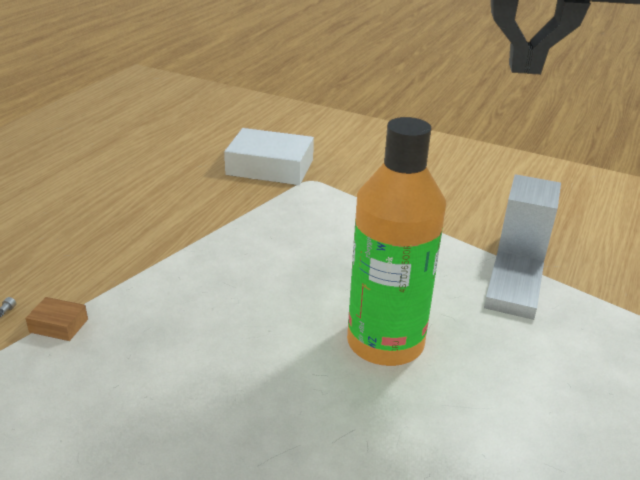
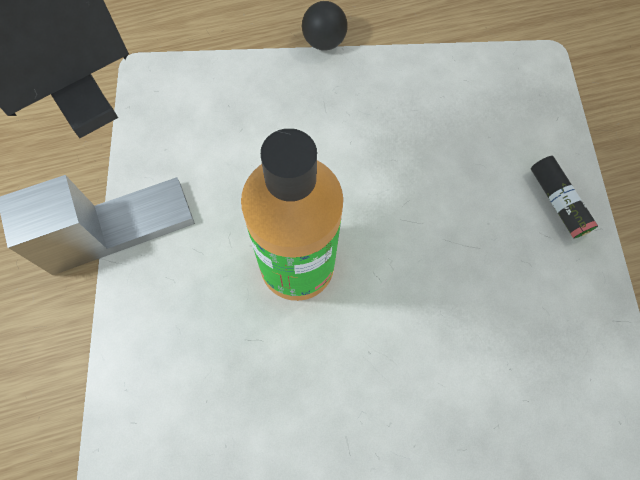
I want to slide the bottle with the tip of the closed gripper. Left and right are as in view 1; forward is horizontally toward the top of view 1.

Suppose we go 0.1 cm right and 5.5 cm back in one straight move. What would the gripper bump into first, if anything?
Nothing
